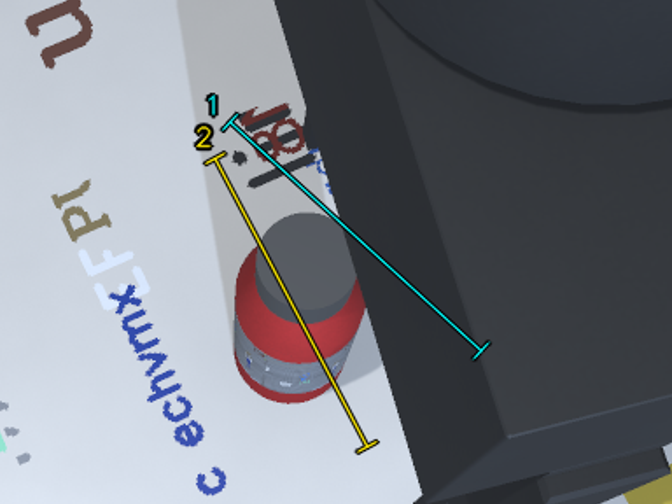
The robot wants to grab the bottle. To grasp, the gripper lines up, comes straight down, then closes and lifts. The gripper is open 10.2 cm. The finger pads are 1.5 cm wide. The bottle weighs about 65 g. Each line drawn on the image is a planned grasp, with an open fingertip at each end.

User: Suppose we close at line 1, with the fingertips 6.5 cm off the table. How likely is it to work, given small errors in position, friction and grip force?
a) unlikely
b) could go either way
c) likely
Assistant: a
